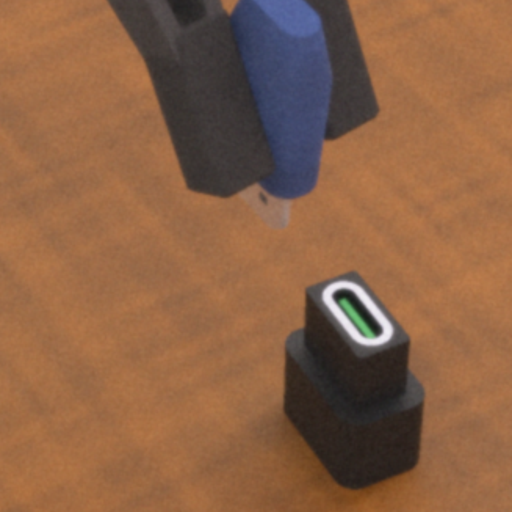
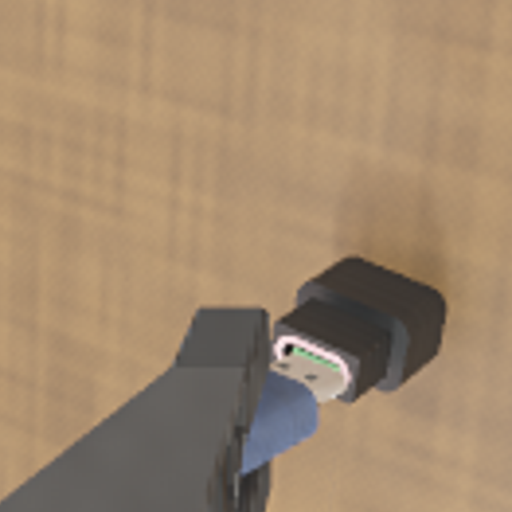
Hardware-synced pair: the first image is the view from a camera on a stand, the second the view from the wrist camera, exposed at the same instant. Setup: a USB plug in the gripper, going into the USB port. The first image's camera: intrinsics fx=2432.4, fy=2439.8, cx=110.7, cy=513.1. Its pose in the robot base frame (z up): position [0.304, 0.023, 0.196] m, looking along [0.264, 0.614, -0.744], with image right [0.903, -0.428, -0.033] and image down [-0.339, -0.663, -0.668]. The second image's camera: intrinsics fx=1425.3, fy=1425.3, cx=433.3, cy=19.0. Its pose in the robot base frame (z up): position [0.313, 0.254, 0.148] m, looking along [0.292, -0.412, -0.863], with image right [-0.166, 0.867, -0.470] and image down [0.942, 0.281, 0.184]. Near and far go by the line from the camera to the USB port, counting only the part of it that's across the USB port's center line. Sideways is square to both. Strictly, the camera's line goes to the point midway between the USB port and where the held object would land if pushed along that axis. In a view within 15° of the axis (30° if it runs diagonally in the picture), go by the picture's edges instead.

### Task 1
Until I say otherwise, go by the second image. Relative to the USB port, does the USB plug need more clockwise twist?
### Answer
Yes.

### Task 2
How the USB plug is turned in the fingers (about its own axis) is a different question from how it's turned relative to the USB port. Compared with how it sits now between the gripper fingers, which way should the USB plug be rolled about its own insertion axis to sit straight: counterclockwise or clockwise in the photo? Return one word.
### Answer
counterclockwise

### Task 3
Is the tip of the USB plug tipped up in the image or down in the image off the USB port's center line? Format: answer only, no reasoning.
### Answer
down

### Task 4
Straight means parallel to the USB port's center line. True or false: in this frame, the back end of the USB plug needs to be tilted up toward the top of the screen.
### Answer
False

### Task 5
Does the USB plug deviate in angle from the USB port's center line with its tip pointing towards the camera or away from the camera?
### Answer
towards

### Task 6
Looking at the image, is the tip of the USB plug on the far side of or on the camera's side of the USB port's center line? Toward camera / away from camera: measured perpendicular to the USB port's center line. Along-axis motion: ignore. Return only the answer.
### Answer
camera's side

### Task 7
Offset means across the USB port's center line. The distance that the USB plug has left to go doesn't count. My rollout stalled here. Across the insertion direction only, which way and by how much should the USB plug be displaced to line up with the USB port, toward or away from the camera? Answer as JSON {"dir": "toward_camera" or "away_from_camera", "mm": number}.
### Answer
{"dir": "away_from_camera", "mm": 10.8}
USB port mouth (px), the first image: (357, 313)
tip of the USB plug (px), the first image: (260, 203)
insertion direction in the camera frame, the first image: [0.03, 0.67, 0.74]
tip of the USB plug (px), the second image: (317, 372)
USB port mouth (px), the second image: (312, 362)
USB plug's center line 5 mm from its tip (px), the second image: (286, 388)
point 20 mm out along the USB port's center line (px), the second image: (208, 437)
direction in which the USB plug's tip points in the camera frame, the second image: [0.59, -0.15, 0.80]
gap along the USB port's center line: 12.5 mm
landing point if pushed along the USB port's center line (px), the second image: (377, 328)
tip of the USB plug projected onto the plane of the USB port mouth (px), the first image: (258, 293)

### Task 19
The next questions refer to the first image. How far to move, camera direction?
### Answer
2.7 mm toward the camera.
